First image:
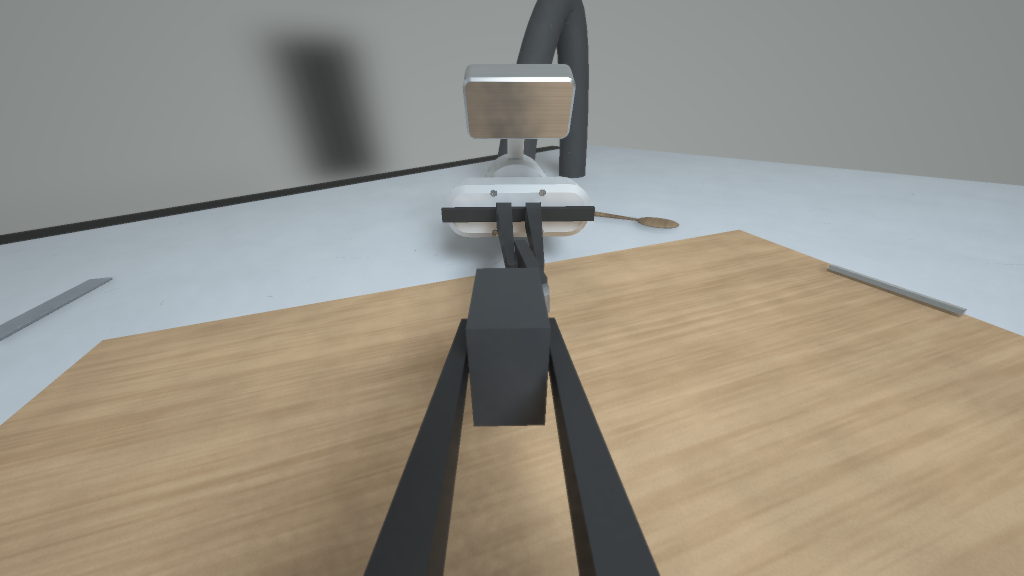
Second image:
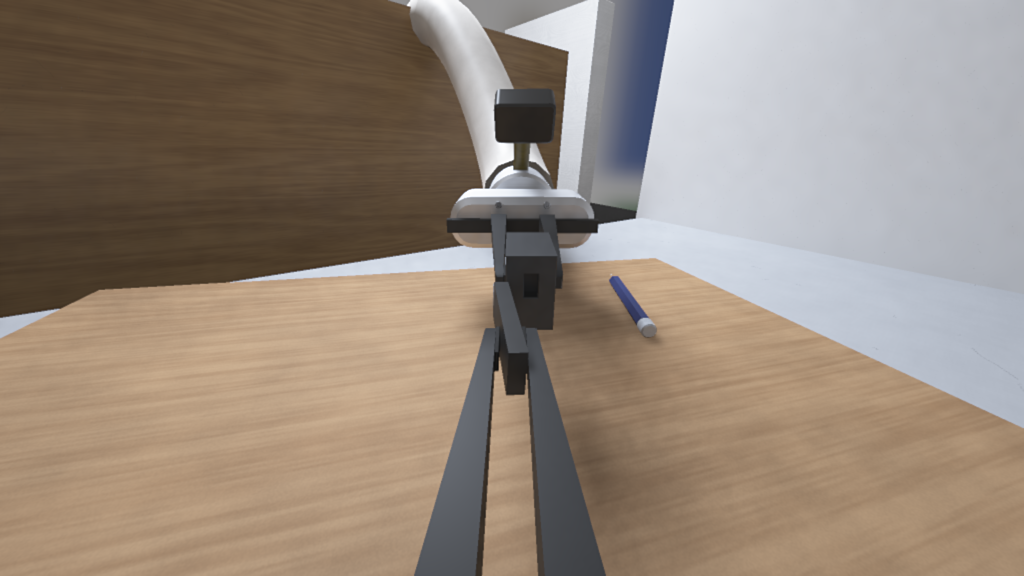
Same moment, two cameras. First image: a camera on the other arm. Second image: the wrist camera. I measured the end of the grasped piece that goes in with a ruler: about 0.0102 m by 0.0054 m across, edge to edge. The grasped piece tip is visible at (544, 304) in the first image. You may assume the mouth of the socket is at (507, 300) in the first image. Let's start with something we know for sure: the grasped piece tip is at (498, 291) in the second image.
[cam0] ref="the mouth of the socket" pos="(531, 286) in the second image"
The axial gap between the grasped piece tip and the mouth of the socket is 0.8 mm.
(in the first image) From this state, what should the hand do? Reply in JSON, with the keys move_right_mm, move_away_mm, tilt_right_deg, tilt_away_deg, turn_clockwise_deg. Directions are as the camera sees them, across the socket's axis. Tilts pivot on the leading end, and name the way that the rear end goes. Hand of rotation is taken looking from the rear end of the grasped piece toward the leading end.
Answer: {"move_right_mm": -12.9, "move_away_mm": -3.6, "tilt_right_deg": 8, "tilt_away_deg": -1, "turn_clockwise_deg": -3}
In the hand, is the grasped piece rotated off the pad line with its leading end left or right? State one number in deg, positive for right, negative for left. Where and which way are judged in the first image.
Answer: 8
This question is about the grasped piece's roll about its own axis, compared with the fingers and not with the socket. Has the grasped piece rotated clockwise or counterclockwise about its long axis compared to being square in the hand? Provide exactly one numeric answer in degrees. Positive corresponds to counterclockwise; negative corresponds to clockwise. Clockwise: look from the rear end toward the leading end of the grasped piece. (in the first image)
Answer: -3
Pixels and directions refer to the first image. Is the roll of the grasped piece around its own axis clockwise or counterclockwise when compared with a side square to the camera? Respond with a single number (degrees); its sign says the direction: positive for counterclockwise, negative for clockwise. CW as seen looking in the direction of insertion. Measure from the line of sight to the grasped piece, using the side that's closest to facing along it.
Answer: 21
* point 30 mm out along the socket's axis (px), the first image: (507, 265)
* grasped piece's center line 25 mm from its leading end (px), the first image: (530, 276)
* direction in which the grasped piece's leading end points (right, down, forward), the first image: [0.15, 0.44, -0.89]
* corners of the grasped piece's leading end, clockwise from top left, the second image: (494, 283), (503, 283), (503, 299), (493, 299)
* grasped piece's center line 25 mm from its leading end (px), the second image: (505, 323)
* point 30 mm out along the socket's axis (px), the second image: (535, 323)
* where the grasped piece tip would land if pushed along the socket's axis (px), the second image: (498, 291)
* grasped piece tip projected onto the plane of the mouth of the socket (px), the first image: (544, 305)
